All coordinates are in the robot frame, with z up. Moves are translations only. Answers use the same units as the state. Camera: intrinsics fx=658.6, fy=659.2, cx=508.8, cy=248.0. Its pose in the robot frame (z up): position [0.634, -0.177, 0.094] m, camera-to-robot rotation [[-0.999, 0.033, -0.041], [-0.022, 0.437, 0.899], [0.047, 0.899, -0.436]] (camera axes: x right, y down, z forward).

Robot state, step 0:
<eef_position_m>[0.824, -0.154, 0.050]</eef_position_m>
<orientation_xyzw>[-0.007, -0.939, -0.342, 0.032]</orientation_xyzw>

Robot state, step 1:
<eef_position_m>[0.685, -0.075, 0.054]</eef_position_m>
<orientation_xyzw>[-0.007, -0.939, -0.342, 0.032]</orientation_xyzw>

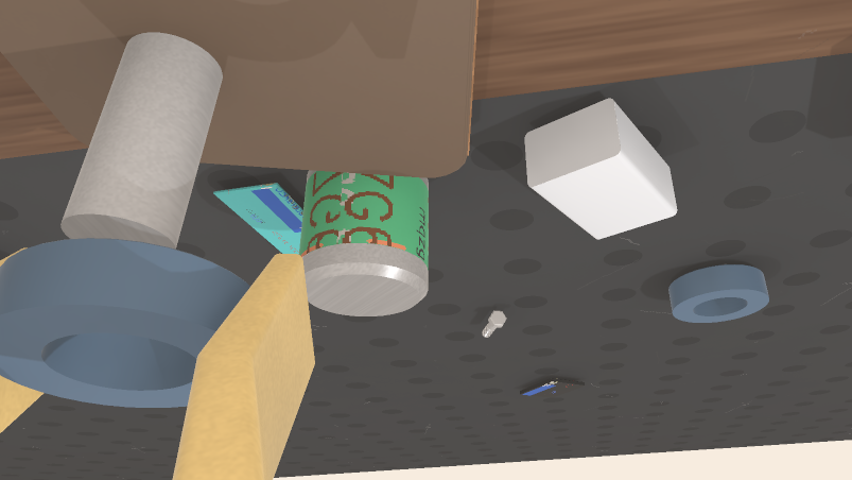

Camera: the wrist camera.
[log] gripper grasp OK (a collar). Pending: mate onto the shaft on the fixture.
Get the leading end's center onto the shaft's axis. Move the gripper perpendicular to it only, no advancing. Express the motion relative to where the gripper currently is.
[0.006, 0.000, 0.000]
